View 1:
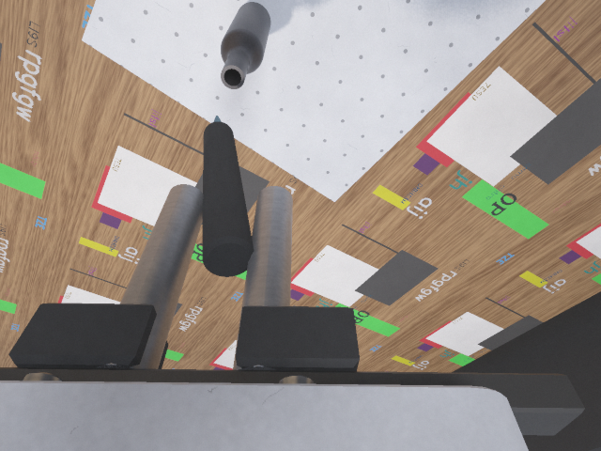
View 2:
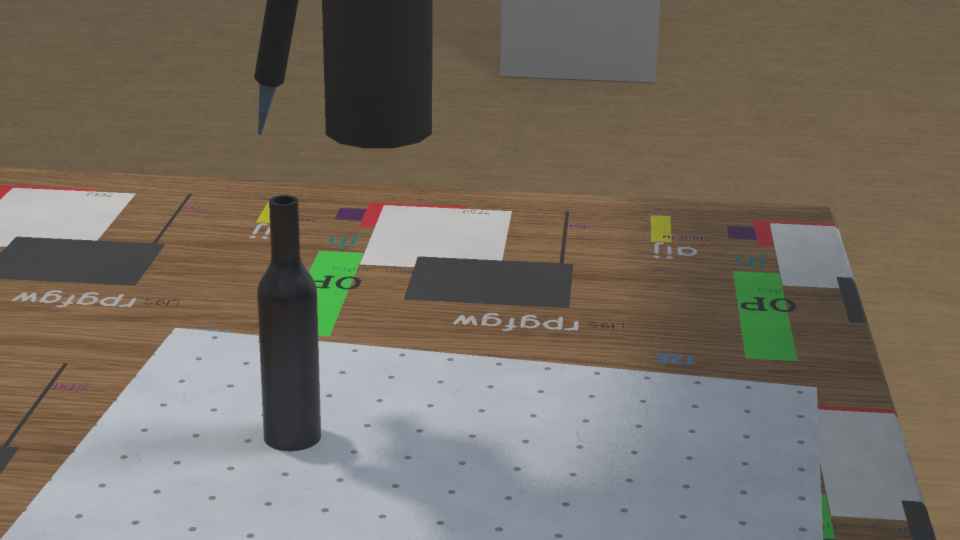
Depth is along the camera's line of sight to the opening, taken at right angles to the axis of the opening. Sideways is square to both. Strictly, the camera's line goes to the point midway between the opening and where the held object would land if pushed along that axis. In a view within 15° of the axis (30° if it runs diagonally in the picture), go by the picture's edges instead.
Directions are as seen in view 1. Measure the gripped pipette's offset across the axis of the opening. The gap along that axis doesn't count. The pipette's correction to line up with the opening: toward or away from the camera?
Toward
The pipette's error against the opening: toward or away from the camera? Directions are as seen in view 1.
Away
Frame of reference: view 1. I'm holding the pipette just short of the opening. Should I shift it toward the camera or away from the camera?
I should shift it toward the camera.
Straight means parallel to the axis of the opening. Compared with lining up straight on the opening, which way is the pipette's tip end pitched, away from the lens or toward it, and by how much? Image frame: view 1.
Away from the lens, 11.9°
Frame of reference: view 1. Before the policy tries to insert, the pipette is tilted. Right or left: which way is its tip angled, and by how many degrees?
Left, 7.4 degrees
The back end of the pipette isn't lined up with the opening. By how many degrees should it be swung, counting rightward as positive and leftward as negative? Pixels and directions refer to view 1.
-7.4°
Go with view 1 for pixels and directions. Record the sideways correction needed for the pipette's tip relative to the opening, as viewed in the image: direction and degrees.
Right, 7.4°
